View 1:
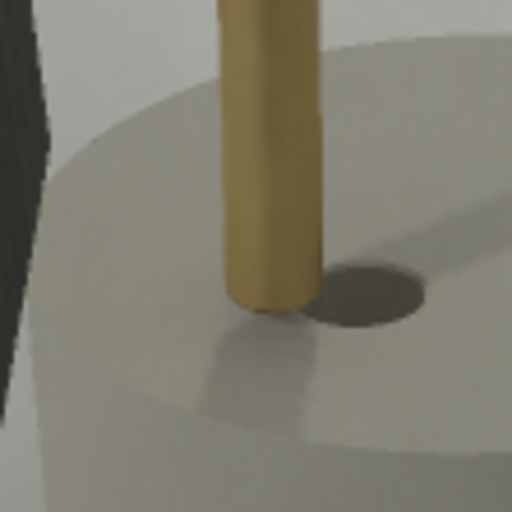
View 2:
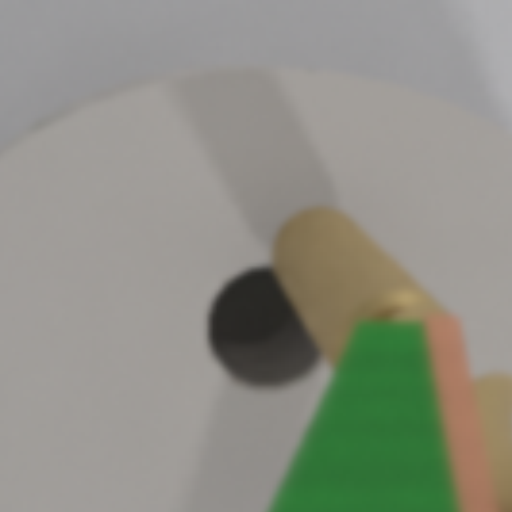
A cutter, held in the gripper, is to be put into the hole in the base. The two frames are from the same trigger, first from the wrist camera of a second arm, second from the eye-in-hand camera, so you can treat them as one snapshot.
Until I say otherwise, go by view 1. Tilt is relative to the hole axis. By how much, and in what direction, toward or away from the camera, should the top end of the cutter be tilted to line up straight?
1.5° toward the camera

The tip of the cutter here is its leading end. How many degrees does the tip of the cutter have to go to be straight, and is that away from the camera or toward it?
1.5°, away from the camera

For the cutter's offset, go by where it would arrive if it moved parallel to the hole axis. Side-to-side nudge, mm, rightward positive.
7 mm

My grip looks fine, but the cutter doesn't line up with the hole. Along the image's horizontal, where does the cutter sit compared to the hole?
To the left of it.

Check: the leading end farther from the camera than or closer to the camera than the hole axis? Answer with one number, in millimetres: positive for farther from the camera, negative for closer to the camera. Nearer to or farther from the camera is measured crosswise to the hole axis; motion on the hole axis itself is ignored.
-3
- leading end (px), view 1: [274, 296]
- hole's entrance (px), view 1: [361, 293]
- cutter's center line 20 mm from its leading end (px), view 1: [270, 76]
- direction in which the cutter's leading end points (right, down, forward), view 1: [0.00, 0.95, 0.31]
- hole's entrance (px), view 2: [268, 327]
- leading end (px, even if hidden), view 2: [318, 252]
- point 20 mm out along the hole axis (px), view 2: [295, 365]
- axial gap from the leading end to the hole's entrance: 2 mm
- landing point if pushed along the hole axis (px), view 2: [315, 250]
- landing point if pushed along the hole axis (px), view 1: [275, 315]

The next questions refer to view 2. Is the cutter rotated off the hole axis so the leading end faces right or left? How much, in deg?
right, 0.5°
